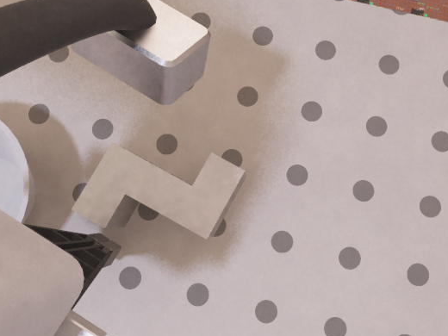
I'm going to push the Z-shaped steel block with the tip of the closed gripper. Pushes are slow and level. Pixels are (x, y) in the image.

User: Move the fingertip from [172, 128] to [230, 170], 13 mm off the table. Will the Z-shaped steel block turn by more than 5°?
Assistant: Yes
